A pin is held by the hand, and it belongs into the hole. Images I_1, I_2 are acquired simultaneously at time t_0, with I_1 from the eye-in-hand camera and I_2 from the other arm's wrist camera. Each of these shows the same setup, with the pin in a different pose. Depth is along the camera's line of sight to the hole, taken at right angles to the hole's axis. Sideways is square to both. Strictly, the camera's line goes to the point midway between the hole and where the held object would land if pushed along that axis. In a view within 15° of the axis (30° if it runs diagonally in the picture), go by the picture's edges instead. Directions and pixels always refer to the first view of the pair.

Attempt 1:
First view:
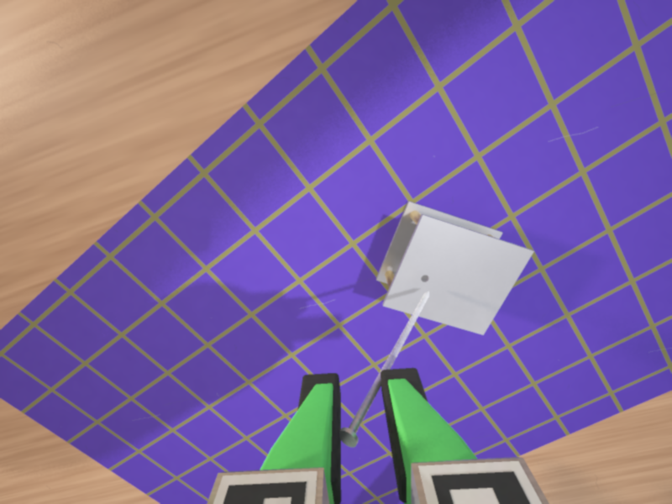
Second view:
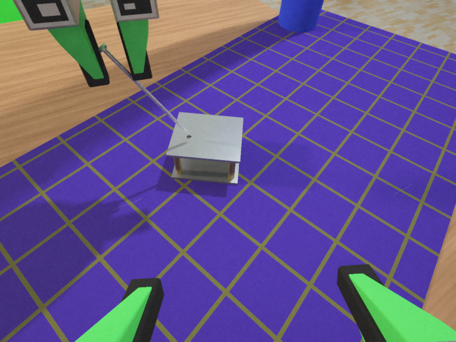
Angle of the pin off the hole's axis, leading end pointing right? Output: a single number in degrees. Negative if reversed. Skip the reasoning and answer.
25
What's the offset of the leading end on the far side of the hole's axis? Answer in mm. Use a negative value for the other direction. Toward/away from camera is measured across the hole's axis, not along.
3
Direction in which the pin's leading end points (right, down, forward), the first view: [0.49, -0.34, 0.80]

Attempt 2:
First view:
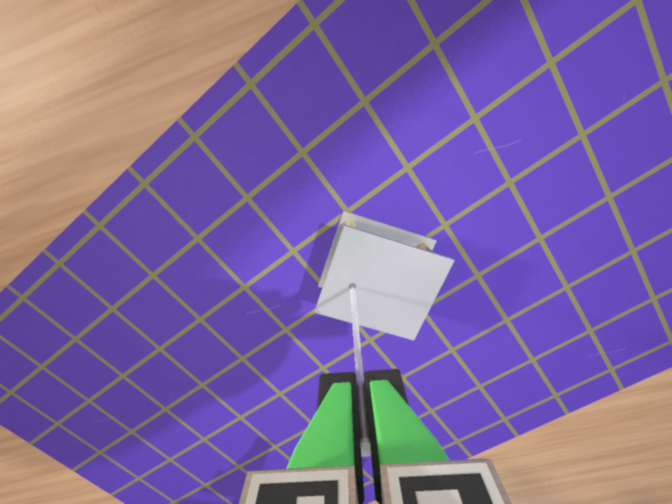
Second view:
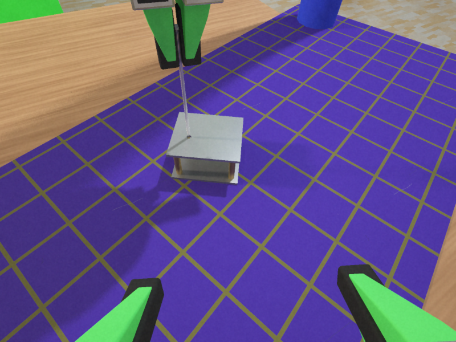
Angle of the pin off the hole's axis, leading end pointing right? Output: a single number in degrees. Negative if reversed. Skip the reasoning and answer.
0
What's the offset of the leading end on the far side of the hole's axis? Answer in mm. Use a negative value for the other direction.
0
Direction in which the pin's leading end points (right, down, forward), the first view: [0.01, -0.36, 0.93]
